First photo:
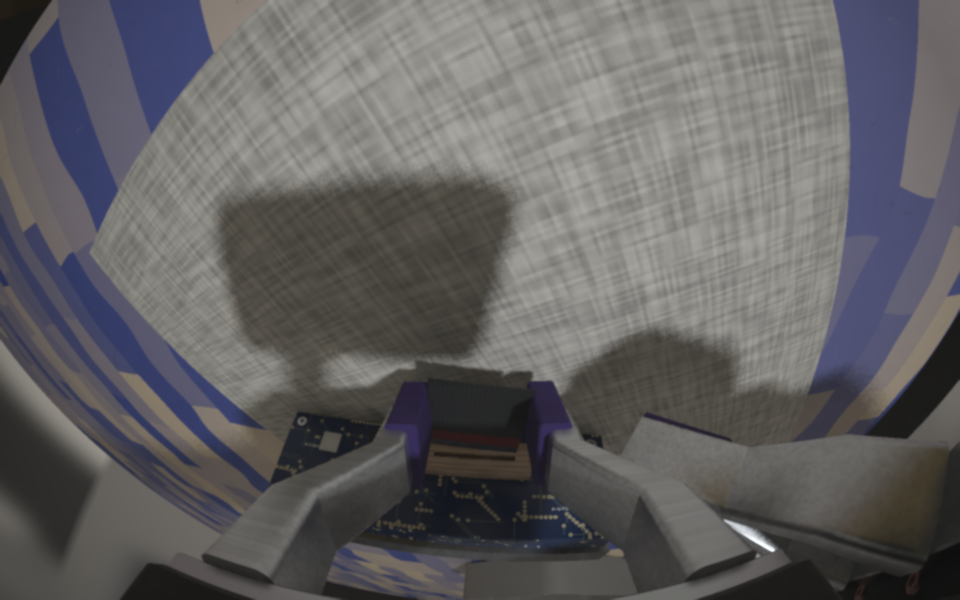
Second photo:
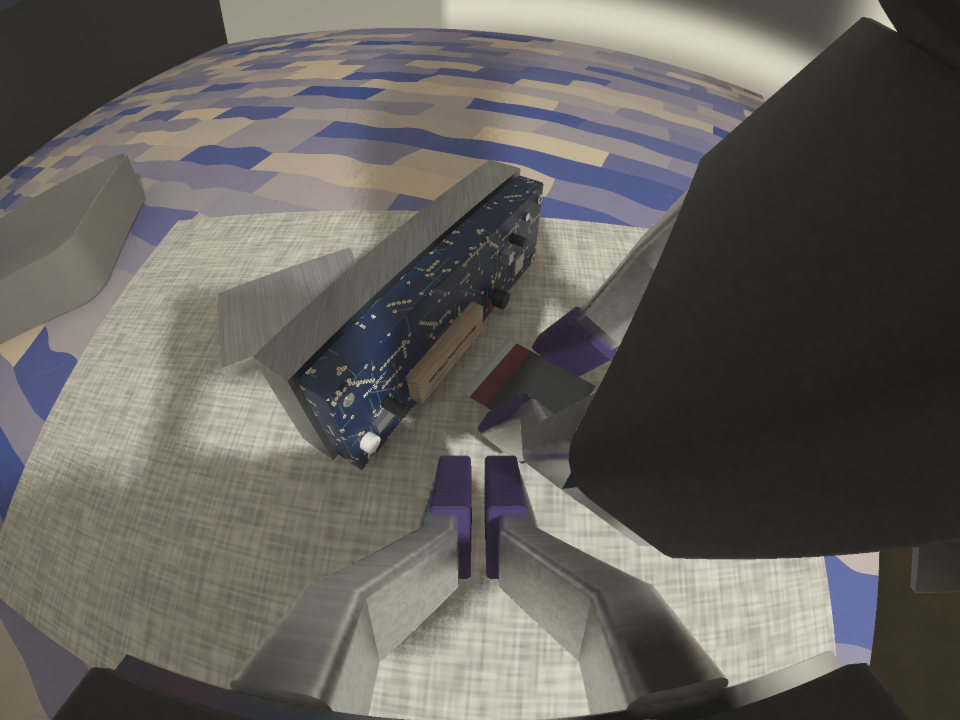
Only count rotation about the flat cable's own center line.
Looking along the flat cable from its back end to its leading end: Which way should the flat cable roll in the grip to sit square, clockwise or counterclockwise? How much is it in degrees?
5 degrees counterclockwise
